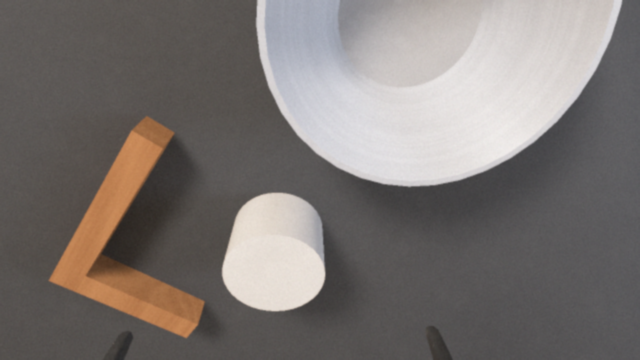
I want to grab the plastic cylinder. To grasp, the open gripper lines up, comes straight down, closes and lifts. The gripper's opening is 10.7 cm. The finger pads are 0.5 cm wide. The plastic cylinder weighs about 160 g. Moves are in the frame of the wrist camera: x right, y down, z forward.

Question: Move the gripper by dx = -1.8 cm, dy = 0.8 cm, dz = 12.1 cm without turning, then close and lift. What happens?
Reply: It's held firmly, and lifts cleanly.

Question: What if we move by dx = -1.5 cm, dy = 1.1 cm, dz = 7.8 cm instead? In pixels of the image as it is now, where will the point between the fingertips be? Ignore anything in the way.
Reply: (269, 297)
